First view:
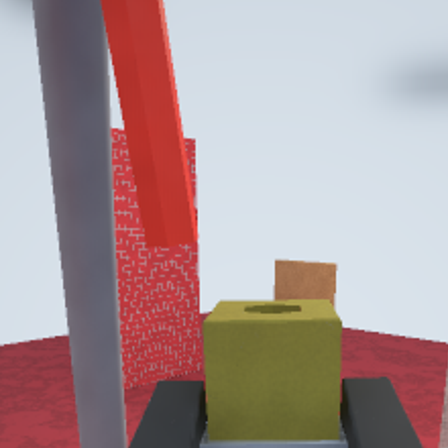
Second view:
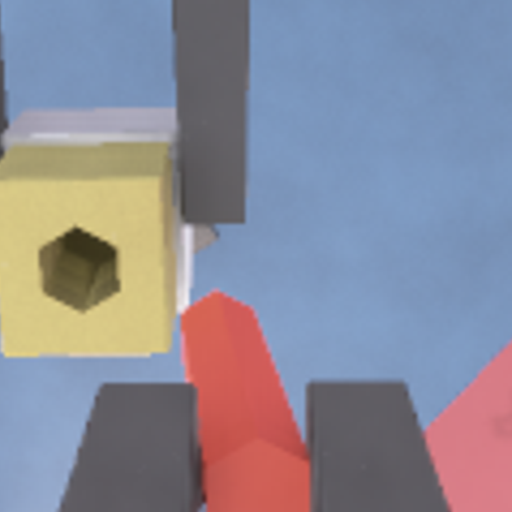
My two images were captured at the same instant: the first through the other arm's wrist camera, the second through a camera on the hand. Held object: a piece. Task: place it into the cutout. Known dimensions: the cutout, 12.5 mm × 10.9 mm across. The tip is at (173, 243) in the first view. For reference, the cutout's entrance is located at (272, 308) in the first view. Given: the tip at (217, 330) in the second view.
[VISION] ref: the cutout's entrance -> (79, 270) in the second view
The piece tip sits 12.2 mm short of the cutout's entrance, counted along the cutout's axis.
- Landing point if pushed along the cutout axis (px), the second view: (219, 299)
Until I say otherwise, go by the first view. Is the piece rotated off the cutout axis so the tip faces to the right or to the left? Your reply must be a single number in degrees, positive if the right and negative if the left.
6
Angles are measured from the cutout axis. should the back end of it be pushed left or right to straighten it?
right
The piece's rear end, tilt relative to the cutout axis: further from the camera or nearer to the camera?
Nearer
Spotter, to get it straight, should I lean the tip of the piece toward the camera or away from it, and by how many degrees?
Toward the camera, 5°
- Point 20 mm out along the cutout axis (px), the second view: (58, 320)
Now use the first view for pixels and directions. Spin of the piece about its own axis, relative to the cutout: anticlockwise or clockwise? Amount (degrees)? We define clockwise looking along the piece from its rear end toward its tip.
0 degrees
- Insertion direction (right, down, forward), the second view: [0.02, -0.42, 0.91]
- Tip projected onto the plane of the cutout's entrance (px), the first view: (177, 306)
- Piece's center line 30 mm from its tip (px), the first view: (143, 64)
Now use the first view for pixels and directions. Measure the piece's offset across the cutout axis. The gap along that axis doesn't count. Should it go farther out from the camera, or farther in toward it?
Farther in toward the camera, 6.5 mm.
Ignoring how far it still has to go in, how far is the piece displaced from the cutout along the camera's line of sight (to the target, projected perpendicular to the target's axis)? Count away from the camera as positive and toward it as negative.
+6.5 mm
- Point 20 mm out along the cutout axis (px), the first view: (271, 197)
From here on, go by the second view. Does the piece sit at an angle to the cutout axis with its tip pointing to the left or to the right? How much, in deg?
Left, 4 degrees
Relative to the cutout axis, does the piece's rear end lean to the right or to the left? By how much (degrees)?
Right, 4 degrees
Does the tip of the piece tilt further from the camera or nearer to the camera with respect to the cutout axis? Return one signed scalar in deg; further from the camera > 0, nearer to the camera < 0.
6
